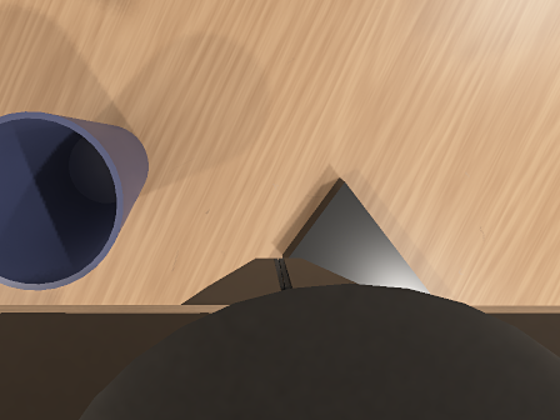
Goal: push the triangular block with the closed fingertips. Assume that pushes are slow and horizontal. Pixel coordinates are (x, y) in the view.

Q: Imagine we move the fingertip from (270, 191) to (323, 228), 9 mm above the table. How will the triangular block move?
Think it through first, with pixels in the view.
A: In the view, it goes mostly right.
The center of mass is at (357, 251).
The push's line passes through the center of mass.
Pushing right, through the center of mass, slides it with almost no turn.
Answer: It slides along with almost no turn.
